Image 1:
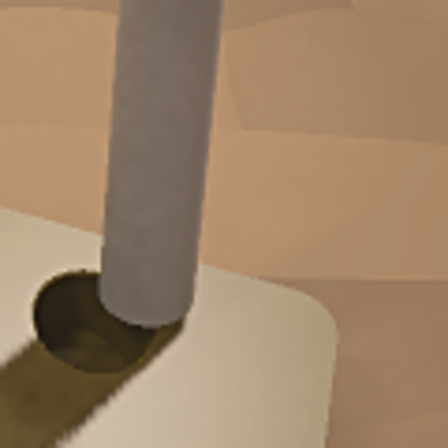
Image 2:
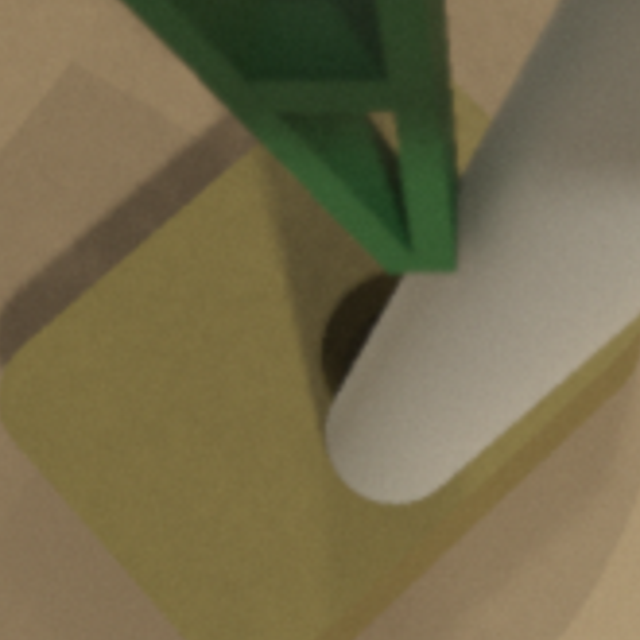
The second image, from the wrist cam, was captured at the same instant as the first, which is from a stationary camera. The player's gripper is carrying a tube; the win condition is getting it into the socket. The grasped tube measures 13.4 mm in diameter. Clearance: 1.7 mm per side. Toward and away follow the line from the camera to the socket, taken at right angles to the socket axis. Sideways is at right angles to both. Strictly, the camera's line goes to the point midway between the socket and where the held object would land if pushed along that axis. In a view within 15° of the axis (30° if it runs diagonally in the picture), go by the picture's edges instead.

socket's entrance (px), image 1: (93, 321)
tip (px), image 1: (146, 292)
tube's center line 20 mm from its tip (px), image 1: (155, 186)
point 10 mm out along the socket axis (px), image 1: (108, 280)
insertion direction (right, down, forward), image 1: [-0.10, 0.67, 0.74]
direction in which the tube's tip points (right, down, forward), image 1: [0.04, 0.80, 0.59]
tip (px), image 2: (395, 434)
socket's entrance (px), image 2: (404, 349)
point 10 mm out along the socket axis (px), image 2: (392, 329)
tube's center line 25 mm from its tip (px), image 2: (434, 386)
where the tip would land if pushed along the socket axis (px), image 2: (397, 437)
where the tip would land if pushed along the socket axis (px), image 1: (143, 299)
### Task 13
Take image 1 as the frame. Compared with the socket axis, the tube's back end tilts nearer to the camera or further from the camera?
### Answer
further
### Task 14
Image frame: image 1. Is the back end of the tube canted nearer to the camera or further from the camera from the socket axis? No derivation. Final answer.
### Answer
further
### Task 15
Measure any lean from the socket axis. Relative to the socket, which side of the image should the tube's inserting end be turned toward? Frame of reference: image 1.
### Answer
Left
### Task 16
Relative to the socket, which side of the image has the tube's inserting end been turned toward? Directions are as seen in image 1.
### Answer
Right
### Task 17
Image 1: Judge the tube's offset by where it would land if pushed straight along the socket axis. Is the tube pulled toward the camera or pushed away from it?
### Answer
pushed
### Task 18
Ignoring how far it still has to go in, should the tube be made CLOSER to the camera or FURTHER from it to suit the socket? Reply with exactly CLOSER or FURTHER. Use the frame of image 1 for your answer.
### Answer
CLOSER
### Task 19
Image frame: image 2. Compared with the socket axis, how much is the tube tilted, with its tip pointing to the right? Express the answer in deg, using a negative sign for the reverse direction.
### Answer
-13.9
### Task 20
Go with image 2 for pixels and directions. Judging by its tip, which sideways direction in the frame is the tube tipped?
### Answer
Left
